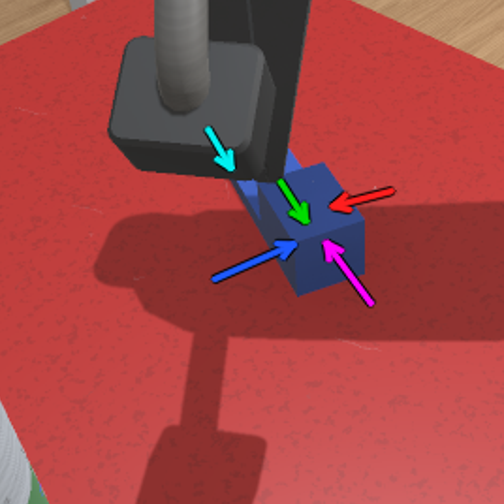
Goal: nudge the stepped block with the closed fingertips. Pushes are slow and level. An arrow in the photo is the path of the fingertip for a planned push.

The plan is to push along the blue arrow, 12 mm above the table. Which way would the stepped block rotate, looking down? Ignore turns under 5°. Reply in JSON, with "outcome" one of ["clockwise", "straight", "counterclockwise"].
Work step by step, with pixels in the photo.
The push goes from (214, 279) to (293, 244).
In the photo, it goes mostly right.
The center of mass is at (299, 215).
The push's line passes below the center of mass.
Pushing right, below the center of mass, turns it counterclockwise.
Answer: {"outcome": "counterclockwise"}
